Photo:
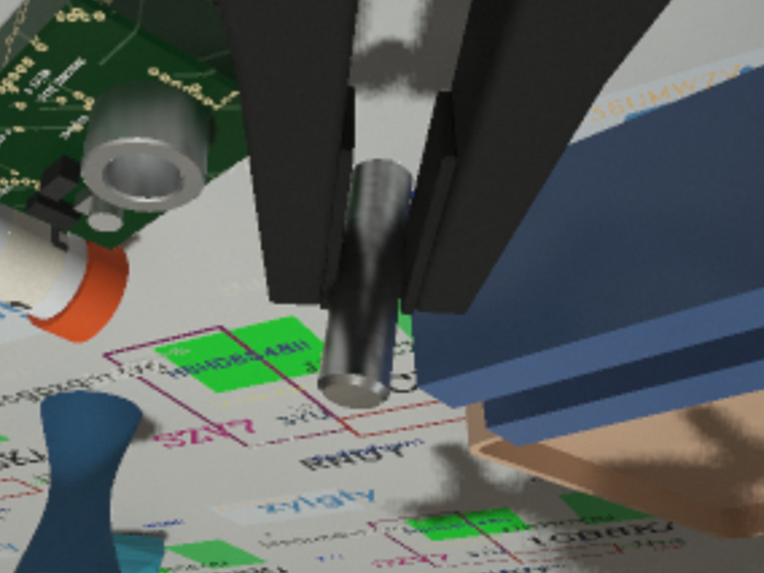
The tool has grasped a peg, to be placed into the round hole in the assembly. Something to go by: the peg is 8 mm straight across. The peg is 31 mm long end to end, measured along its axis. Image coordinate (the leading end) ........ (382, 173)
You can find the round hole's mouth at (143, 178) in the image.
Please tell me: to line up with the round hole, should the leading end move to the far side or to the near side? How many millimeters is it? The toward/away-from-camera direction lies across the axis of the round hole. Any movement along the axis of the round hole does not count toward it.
4 mm to the far side

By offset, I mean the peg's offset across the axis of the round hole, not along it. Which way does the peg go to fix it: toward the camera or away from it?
Away from the camera, 4 mm.

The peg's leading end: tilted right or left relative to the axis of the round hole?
right

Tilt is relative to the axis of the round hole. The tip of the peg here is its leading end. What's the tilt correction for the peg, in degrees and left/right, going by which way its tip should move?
9° left

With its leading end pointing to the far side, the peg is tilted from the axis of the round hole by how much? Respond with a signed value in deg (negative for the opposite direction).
1

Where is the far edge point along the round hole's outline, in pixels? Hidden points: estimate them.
(146, 200)

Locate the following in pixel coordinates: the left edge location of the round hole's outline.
(104, 177)

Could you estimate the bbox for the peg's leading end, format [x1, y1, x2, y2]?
[357, 158, 407, 188]

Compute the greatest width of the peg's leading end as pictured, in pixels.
50

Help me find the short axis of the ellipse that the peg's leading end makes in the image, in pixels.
30

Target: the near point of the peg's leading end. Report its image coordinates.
(385, 158)

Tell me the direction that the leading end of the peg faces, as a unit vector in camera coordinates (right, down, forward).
[0.18, -0.78, 0.60]

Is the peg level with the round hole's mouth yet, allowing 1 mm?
yes

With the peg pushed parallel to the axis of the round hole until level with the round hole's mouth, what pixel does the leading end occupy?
(382, 169)

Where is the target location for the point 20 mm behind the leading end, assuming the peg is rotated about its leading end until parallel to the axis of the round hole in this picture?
(391, 311)
